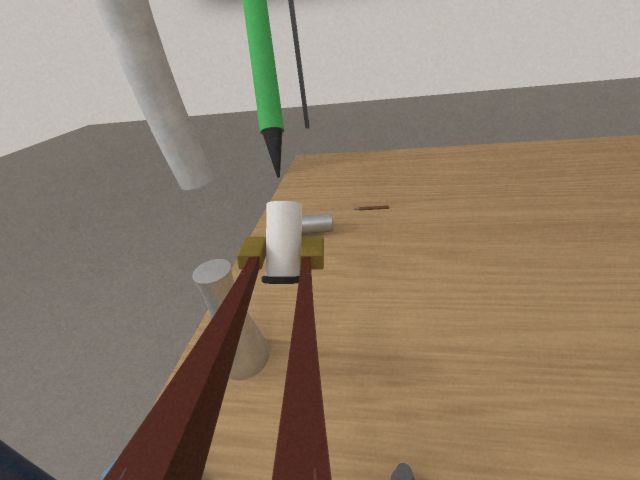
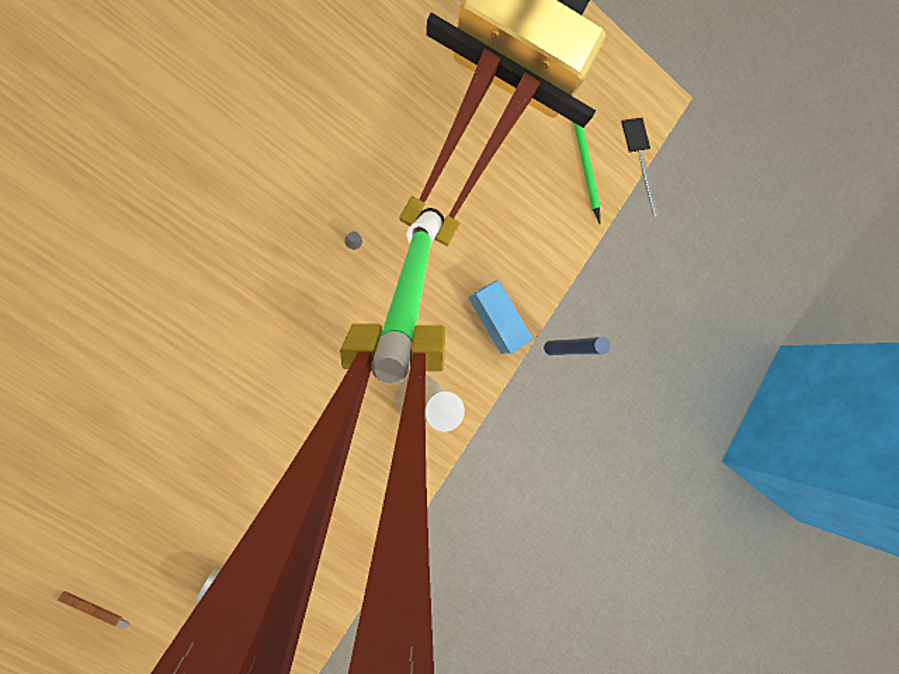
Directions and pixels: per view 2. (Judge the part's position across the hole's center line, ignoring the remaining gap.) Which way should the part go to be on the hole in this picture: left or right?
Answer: left
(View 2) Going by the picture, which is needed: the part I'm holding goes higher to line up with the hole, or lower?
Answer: lower
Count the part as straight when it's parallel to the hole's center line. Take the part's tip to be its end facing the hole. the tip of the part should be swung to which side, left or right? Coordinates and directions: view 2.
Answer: right
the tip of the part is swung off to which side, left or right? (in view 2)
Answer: left
